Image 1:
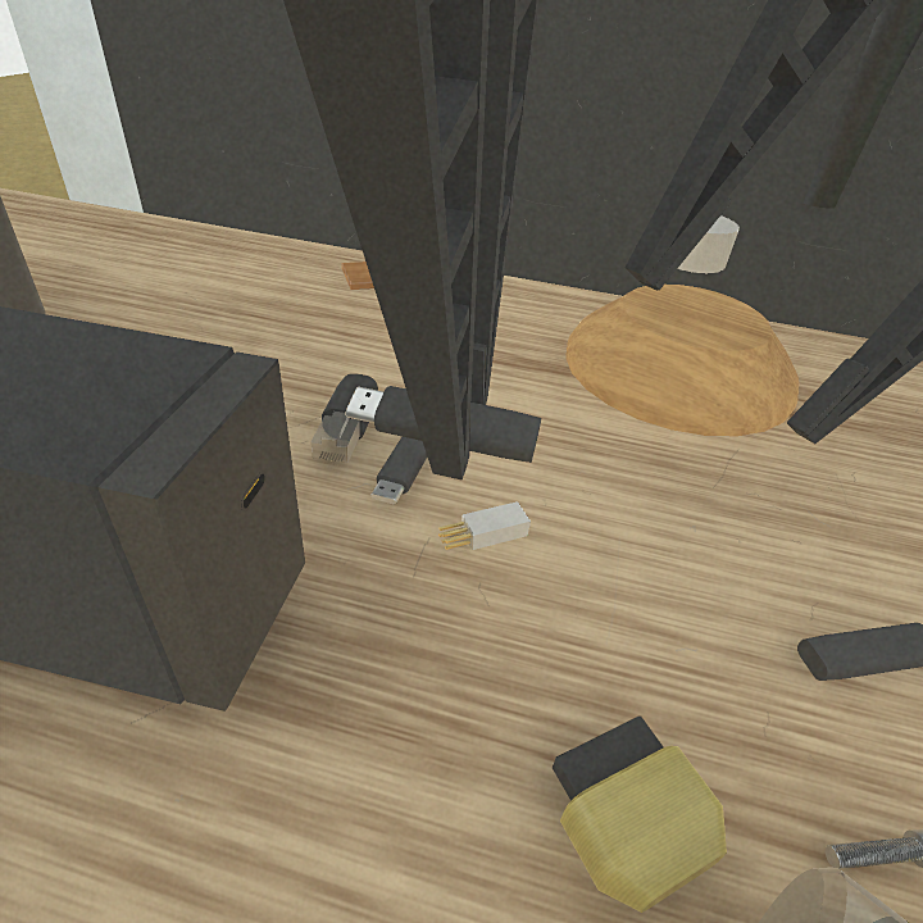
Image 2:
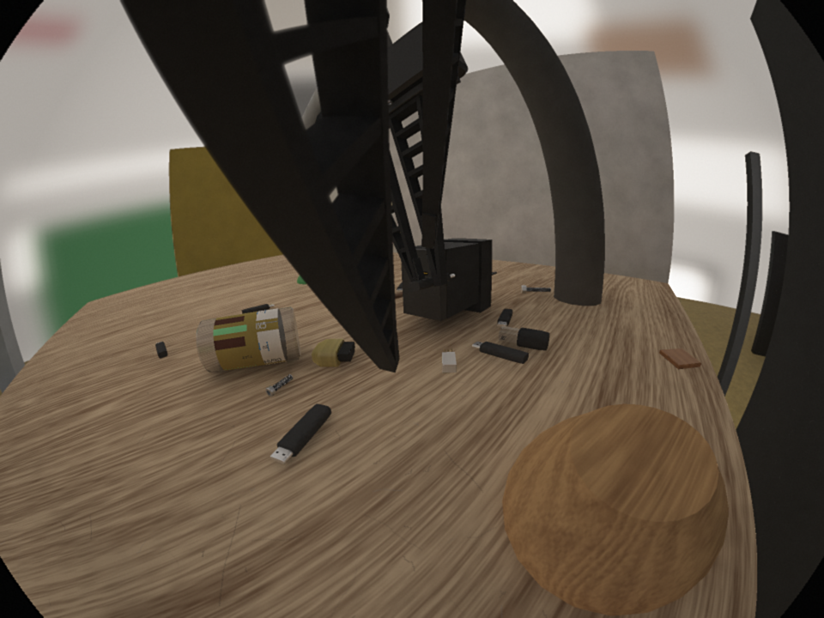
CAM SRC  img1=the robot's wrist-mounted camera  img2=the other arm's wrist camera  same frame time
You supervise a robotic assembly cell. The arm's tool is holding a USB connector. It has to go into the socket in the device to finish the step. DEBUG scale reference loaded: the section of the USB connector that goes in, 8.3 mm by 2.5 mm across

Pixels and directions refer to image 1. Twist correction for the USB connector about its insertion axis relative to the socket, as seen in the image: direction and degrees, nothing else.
clockwise 16.9°
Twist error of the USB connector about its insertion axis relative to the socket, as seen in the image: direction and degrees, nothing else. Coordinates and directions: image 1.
counterclockwise 16.9°
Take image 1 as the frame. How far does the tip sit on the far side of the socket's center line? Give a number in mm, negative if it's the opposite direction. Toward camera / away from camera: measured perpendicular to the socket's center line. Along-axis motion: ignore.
21.9
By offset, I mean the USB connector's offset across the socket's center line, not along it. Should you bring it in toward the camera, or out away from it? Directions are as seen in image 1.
In toward the camera
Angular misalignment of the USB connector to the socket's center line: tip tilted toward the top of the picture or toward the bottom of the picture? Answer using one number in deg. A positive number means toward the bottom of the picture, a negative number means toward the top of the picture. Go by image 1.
-1.6
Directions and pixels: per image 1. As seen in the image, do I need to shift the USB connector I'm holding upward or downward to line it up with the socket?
downward
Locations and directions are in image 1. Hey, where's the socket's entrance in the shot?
(254, 490)
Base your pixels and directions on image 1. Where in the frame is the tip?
(352, 401)
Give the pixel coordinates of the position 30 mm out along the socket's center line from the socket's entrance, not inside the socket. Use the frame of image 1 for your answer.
(410, 522)
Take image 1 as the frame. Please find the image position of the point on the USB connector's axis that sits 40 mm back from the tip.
(529, 438)
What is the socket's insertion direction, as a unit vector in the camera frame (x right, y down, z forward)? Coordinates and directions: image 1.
[-0.98, -0.18, 0.11]
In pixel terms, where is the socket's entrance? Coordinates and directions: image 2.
(423, 273)
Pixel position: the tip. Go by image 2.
(450, 276)
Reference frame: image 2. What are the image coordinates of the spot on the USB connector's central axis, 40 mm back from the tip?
(415, 286)
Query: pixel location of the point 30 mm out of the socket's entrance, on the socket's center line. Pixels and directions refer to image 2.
(399, 280)
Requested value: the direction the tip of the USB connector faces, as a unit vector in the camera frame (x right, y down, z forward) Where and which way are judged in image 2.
[0.65, -0.25, 0.72]
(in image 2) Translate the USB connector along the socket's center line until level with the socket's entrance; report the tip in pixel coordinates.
(456, 274)
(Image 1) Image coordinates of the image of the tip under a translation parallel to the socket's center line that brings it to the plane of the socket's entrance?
(316, 395)
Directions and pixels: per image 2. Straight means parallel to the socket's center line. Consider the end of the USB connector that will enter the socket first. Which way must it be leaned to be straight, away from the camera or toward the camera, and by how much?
Away from the camera, 2.4°
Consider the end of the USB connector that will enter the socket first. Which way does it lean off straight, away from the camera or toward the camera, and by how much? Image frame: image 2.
Toward the camera, 2.4°
